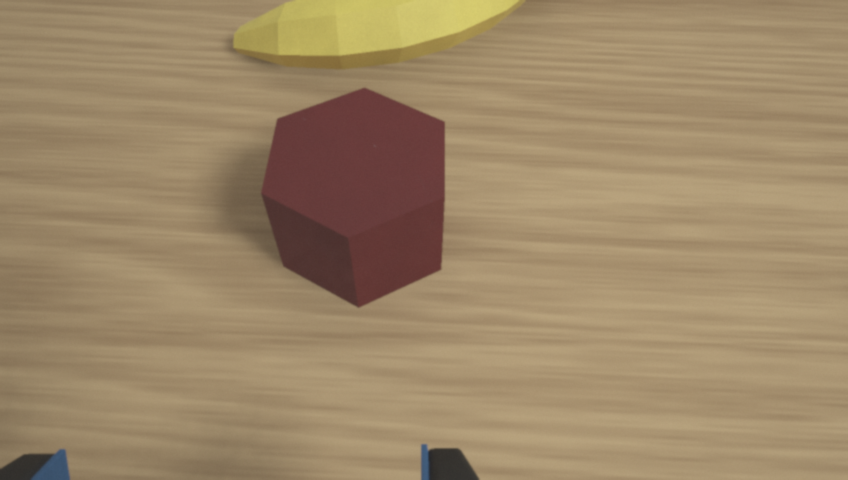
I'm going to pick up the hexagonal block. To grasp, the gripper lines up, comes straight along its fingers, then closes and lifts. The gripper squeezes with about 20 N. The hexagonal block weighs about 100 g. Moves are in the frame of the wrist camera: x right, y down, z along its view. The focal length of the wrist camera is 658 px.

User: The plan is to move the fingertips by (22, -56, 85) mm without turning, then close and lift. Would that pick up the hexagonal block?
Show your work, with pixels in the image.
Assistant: Open fingertips: (280, 206) and (490, 204)
Their height above the table: 32 mm
Way in: a finger hits the hexagonal block at (273, 199).
Answer: No.

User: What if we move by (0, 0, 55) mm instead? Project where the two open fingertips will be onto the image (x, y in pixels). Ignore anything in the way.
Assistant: (176, 403) and (421, 400)

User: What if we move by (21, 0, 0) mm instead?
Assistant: (177, 473) and (527, 468)
